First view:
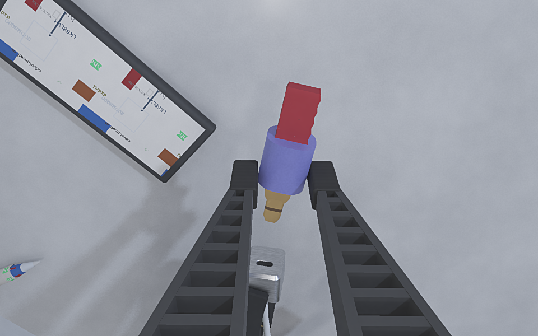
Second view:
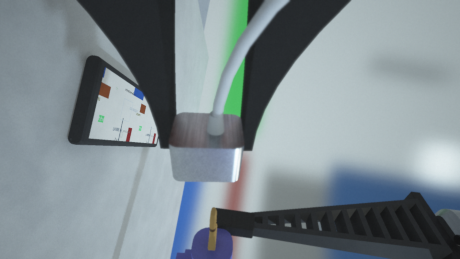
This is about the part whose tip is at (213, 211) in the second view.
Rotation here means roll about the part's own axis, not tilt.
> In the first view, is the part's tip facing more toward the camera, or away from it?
Away
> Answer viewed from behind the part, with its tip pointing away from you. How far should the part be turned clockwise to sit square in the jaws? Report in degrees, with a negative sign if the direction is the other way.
-5.8
